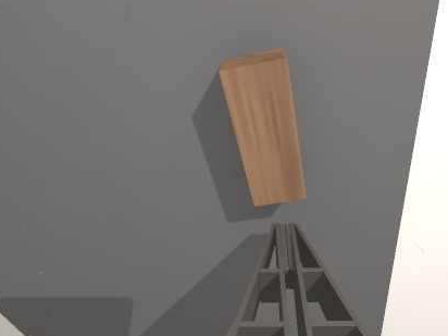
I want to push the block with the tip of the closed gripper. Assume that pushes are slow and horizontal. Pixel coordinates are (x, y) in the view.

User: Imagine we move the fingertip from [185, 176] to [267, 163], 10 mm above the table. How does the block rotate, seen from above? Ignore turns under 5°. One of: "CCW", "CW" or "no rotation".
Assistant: CCW
